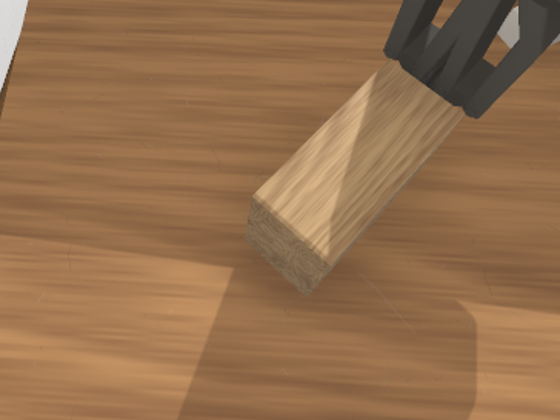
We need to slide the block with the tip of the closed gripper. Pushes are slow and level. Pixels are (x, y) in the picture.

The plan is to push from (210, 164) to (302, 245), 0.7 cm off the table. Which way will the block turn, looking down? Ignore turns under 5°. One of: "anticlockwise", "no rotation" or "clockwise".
anticlockwise
